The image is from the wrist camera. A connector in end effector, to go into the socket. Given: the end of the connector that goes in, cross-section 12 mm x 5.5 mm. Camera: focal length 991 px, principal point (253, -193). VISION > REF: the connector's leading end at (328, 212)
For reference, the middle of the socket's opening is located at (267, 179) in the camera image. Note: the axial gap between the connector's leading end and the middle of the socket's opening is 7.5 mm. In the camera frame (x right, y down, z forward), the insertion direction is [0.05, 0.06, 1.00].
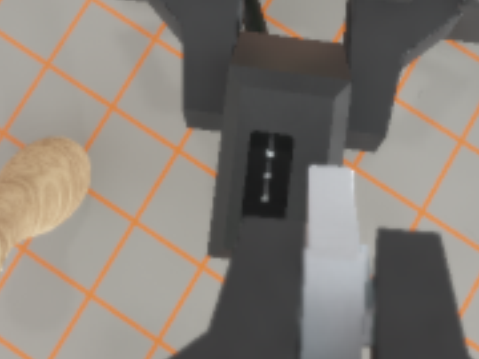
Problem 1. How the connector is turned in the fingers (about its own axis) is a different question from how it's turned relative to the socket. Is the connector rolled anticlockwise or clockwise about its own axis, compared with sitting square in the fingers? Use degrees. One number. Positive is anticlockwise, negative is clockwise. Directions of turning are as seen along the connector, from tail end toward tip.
0.0
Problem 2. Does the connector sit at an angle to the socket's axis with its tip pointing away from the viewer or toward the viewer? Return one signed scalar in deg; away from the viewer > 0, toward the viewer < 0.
-2.4
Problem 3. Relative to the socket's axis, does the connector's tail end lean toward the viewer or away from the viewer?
Away
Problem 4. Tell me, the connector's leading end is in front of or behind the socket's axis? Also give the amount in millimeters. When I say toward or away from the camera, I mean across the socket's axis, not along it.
Behind, 1.6 mm
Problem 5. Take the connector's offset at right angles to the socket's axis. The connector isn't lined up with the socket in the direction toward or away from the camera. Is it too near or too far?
Too far
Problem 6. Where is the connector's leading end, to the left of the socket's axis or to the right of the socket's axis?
Right
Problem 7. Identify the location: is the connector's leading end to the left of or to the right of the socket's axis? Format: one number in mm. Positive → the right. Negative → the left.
8.1
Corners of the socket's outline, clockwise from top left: (250, 129), (294, 135), (284, 229), (239, 223)
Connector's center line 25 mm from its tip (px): (332, 308)
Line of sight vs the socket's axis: 17.5 degrees
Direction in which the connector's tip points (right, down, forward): [0.06, 0.01, 1.00]
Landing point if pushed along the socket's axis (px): (327, 193)
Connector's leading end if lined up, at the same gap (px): (265, 198)
